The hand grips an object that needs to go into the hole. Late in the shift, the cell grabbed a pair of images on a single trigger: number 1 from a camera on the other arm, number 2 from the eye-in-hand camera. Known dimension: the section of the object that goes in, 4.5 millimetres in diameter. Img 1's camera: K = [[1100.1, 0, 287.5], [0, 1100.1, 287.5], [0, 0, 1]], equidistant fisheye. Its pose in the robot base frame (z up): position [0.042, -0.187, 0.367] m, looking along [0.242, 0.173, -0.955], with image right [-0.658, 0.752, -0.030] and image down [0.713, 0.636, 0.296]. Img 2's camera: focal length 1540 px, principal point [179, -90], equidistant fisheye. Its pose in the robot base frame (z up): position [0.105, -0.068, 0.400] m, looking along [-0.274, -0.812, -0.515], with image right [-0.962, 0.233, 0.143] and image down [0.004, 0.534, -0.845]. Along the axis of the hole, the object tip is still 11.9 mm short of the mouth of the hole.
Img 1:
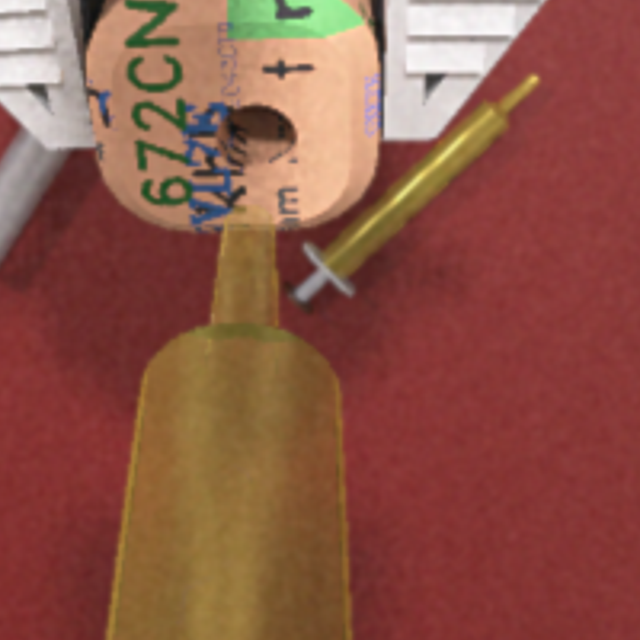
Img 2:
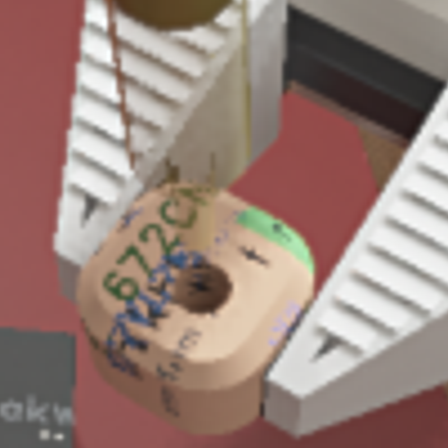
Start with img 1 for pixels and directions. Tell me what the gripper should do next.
It's lined up and straight, so push it straight in.
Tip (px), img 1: [249, 224]
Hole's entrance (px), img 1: [256, 140]
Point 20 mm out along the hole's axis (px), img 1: [247, 294]
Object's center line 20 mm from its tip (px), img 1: [239, 421]
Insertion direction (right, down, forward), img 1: [0.01, -0.62, 0.78]
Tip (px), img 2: [195, 237]
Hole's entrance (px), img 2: [202, 288]
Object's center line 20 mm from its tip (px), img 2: [187, 135]
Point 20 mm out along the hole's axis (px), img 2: [193, 199]
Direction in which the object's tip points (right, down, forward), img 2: [0.05, 0.65, 0.76]
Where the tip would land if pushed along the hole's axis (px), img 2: [200, 288]
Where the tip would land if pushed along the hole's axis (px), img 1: [254, 140]
